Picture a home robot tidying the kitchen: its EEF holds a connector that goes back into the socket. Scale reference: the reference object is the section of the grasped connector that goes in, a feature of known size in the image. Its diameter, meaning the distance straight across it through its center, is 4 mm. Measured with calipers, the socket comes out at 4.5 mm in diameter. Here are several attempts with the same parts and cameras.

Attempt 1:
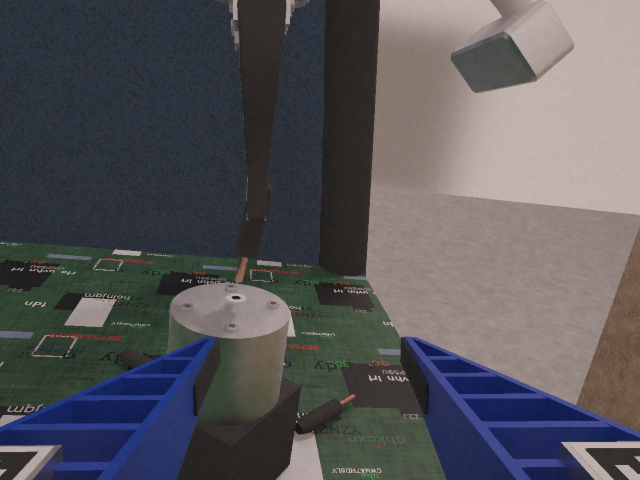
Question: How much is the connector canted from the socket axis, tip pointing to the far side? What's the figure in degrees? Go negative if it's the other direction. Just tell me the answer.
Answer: 13.5

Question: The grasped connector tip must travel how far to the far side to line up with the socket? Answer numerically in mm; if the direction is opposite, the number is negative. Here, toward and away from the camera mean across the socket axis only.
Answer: 4
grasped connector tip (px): (238, 280)
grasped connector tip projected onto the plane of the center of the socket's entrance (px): (236, 301)
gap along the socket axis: 11 mm

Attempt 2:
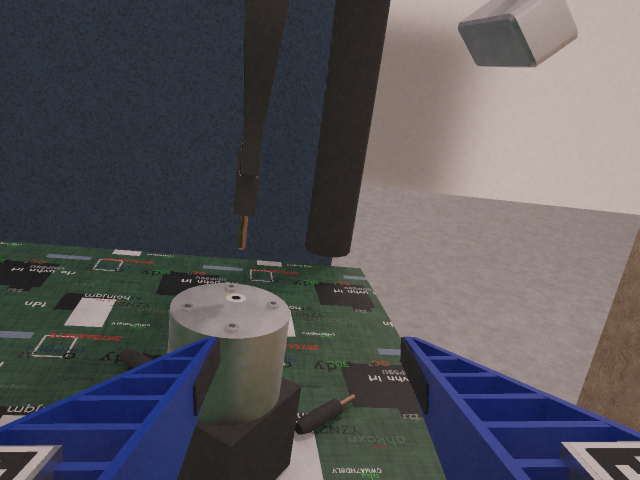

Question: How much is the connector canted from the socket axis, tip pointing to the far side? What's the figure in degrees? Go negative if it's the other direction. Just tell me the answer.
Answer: 0.0

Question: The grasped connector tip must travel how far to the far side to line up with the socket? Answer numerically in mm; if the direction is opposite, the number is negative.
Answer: 0
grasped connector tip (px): (240, 248)
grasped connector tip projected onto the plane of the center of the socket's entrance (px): (236, 297)
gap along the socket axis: 26 mm

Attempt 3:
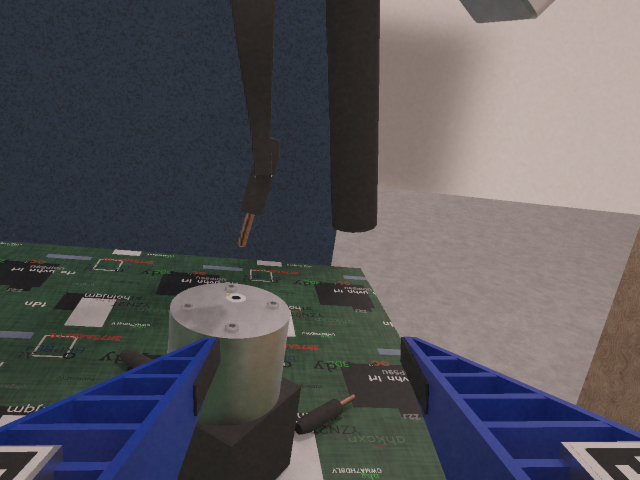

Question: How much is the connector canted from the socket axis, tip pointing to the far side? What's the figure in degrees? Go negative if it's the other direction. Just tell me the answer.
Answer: -2.3

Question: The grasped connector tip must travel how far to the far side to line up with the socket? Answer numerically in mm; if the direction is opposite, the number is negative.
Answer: 0
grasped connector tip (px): (240, 245)
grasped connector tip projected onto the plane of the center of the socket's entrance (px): (235, 297)
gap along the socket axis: 28 mm

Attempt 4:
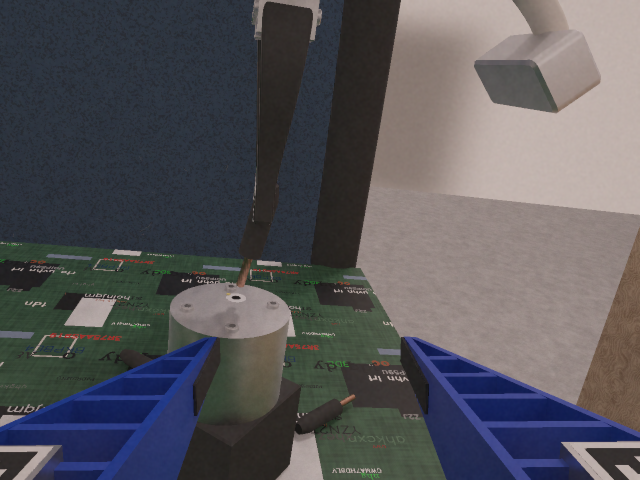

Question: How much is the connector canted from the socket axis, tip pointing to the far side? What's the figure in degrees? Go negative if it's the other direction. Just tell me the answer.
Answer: 6.0

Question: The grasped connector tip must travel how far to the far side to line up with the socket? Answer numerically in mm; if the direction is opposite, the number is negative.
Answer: 8
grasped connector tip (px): (239, 286)
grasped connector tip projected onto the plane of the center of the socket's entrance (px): (237, 305)
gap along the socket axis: 10 mm

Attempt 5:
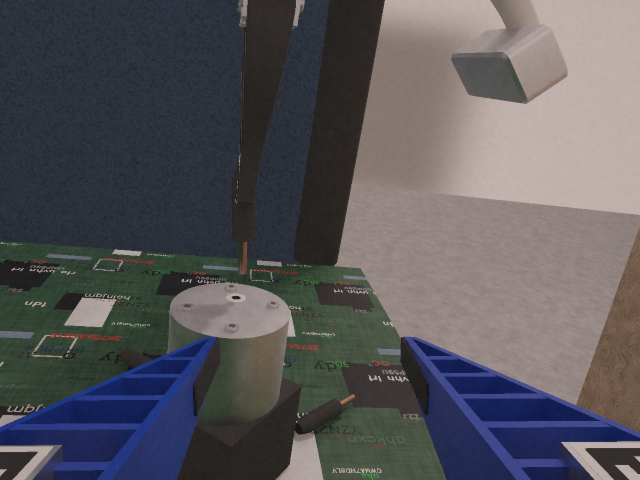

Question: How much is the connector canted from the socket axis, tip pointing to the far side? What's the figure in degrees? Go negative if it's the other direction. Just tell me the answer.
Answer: 0.0

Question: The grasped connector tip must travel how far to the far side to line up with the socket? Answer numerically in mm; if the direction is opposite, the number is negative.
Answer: 2
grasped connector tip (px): (242, 273)
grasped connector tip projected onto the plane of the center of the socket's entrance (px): (239, 299)
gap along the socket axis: 14 mm
